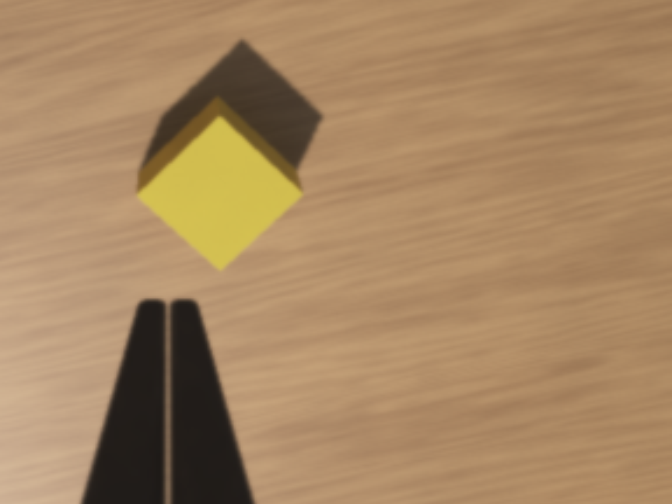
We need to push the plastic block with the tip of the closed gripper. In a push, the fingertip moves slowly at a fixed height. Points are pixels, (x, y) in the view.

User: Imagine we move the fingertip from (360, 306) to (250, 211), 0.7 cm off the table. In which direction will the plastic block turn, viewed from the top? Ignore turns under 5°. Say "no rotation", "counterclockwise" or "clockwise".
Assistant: no rotation
